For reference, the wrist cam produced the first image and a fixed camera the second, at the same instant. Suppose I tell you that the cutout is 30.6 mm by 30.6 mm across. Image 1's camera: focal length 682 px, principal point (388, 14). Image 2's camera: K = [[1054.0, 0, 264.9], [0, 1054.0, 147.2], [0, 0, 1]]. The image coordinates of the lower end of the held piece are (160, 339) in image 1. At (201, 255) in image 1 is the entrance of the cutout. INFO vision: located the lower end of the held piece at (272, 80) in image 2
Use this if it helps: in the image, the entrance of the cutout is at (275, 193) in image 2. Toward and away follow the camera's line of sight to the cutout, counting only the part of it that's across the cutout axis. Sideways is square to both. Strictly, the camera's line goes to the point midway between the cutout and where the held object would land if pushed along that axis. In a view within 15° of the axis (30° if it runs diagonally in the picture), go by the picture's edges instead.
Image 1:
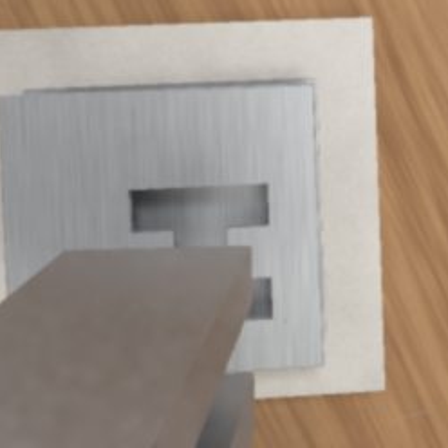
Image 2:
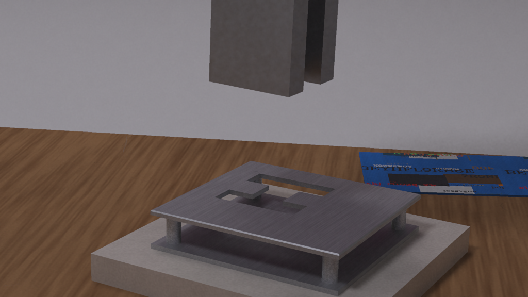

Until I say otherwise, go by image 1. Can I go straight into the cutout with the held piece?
No. Shift the held piece 1 mm to the left and 2 mm away from the viewer. Then push it straight in.
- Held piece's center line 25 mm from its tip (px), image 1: (100, 436)
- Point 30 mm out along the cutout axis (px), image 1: (164, 317)
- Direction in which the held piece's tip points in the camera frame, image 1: [-0.02, -0.02, 1.00]
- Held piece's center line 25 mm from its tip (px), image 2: (275, 6)
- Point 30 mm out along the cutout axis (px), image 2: (277, 108)
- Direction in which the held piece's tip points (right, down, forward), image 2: [-0.04, 0.95, 0.31]
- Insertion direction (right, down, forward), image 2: [-0.02, 0.96, 0.29]
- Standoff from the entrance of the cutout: 40 mm
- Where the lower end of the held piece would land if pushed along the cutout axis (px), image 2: (269, 192)
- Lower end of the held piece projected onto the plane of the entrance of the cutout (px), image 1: (210, 251)
